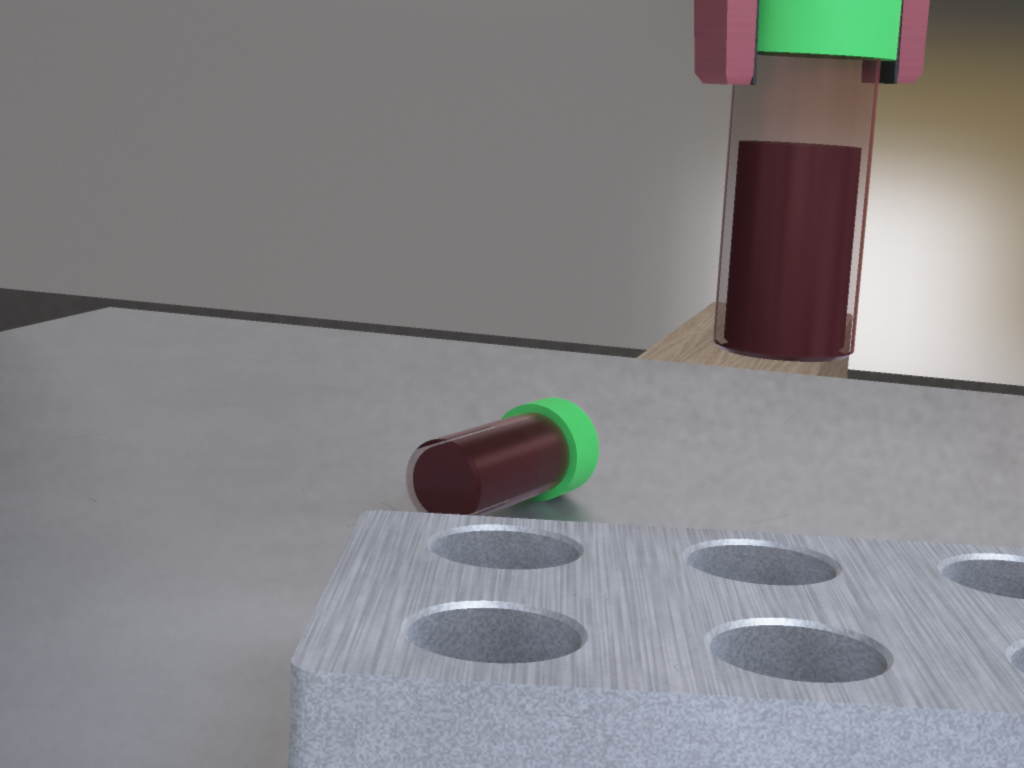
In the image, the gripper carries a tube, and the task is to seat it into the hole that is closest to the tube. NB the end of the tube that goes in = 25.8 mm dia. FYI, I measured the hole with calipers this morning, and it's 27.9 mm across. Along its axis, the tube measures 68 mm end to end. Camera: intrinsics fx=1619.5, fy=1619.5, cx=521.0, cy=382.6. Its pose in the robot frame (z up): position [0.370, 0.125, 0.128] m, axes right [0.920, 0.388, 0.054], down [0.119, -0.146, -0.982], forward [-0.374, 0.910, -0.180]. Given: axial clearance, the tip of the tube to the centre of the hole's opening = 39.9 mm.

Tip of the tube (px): (782, 350)
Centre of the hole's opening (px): (761, 561)
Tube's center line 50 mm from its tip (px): (805, 74)
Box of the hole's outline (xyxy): [687, 540, 836, 583]
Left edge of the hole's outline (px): (687, 553)
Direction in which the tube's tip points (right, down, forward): [-0.05, 0.98, 0.18]
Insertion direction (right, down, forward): [-0.05, 0.98, 0.18]
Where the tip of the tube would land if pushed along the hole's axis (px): (765, 559)
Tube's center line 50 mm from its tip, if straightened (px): (805, 74)

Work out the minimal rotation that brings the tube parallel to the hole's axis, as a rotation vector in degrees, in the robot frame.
[0, 0, 0]

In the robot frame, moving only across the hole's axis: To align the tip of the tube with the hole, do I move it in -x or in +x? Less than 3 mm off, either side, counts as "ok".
ok

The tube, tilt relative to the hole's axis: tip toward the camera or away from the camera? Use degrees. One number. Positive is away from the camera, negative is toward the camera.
0.0

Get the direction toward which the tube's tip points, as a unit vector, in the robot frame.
[0.00, 0.00, -1.00]

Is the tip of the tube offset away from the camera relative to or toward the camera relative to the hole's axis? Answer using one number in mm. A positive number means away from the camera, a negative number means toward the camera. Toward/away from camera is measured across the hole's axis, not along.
1.3

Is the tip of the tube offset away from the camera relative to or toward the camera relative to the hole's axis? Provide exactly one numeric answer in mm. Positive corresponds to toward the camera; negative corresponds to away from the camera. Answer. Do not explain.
-1.3

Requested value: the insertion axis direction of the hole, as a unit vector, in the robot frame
[0.00, 0.00, -1.00]
